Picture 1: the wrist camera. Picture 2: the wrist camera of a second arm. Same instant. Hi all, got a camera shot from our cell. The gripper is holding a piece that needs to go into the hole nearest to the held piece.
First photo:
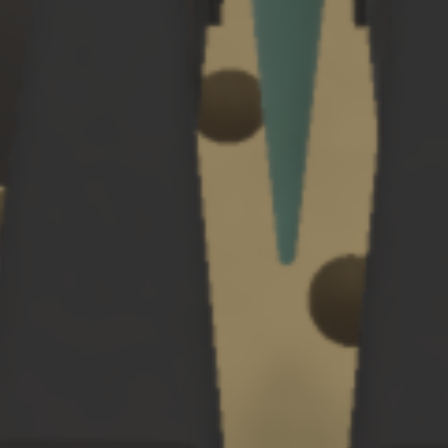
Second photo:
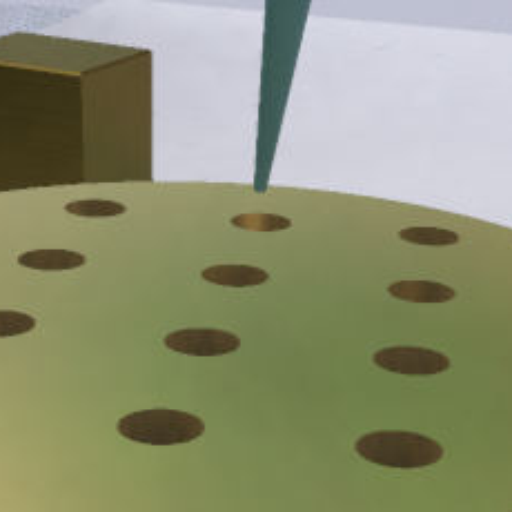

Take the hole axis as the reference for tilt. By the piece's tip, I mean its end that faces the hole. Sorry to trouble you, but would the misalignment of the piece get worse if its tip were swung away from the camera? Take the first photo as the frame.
No

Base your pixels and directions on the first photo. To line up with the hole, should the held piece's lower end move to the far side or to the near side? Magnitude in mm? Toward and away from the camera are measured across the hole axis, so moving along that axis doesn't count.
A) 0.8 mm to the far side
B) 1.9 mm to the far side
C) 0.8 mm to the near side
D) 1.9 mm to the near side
B

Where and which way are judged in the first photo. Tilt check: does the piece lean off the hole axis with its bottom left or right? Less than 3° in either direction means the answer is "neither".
neither
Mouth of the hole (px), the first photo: [352, 300]
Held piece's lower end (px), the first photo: [286, 257]
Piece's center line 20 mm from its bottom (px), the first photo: [287, 113]
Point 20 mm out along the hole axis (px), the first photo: [353, 190]
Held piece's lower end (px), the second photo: [259, 189]
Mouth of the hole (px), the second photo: [235, 275]
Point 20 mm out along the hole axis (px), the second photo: [238, 138]
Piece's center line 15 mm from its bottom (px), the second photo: [274, 90]
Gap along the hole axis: 11.0 mm
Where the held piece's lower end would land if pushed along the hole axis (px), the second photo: [257, 261]
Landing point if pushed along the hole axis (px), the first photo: [288, 316]
